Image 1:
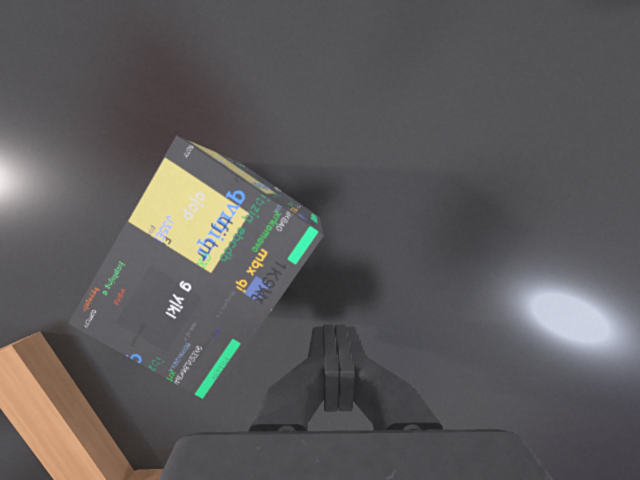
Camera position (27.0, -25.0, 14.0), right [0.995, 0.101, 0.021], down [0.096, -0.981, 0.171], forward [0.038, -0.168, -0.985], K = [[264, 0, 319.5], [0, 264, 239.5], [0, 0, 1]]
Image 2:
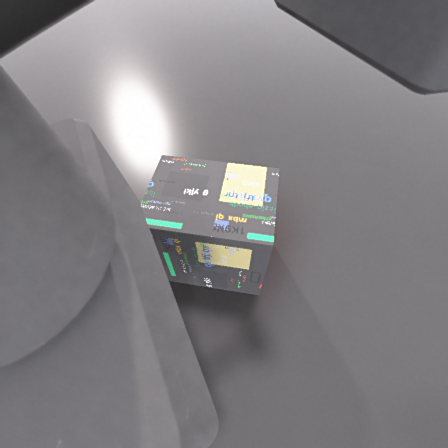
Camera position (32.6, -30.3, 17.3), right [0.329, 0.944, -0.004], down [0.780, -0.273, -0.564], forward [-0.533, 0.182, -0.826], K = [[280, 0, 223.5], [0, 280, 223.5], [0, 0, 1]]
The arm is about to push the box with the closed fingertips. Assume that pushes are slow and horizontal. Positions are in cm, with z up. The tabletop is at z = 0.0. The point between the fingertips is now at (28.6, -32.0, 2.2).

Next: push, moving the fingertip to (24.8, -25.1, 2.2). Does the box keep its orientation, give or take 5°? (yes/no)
no

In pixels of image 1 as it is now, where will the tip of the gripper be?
(264, 191)

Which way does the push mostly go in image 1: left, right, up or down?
up

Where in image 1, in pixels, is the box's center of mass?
(227, 256)

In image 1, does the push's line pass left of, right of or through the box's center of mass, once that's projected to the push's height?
Right of it

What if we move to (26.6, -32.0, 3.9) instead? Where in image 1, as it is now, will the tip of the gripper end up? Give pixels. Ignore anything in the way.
(291, 359)

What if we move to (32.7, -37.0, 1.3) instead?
(396, 421)

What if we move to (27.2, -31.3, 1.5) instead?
(307, 320)
